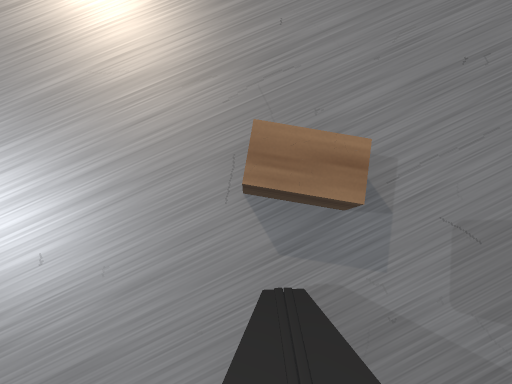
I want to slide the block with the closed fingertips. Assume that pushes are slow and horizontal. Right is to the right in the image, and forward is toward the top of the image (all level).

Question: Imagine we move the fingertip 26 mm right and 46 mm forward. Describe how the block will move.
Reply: It slides, and turns counterclockwise by about 50° (seen from above).

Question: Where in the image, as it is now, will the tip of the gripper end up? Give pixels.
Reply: [361, 154]

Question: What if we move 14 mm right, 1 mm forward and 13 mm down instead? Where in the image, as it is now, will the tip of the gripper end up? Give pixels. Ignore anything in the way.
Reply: [320, 295]
